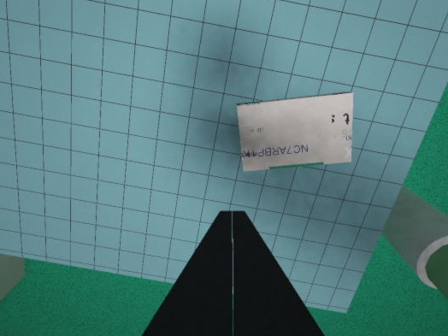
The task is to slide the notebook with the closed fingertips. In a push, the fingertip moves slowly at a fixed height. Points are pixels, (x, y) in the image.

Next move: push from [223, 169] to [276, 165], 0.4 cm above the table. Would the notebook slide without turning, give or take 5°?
No.

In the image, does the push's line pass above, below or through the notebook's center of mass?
Below it

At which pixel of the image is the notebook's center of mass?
[294, 132]

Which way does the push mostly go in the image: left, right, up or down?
right
